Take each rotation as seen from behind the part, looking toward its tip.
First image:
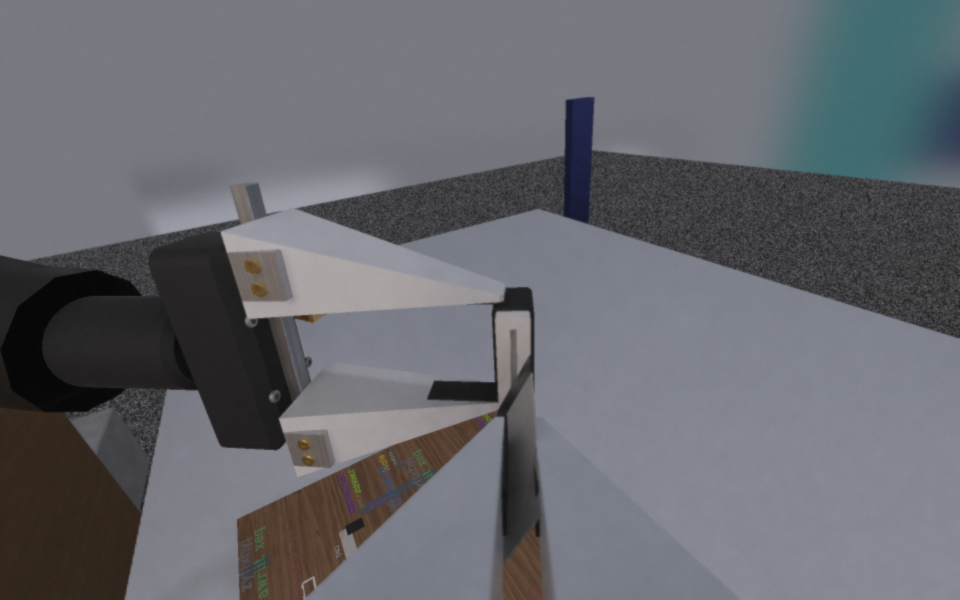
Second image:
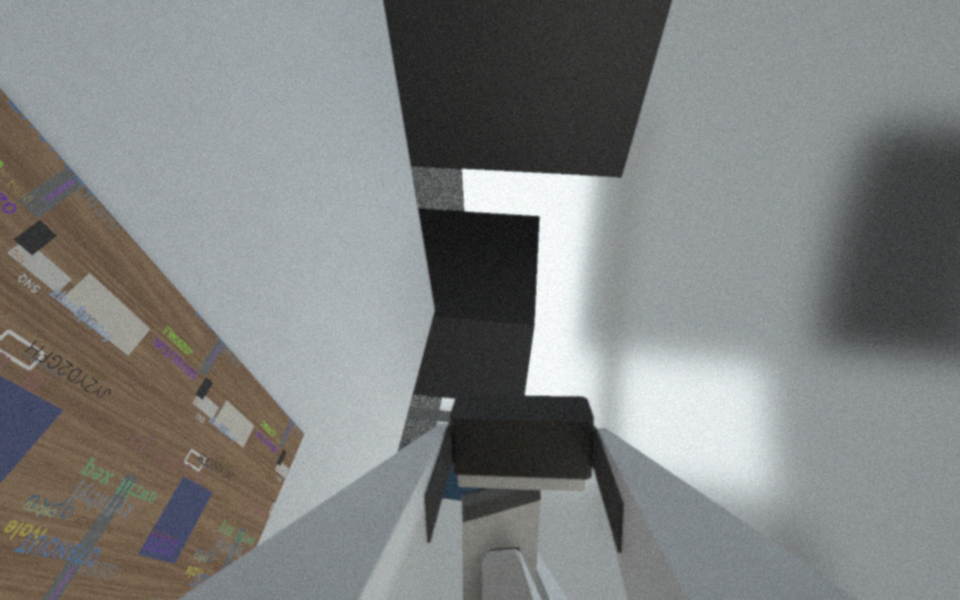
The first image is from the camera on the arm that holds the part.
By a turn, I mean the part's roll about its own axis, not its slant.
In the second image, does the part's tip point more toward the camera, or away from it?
toward
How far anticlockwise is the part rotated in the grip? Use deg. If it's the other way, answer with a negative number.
-26
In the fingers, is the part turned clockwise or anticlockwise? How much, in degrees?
26° clockwise
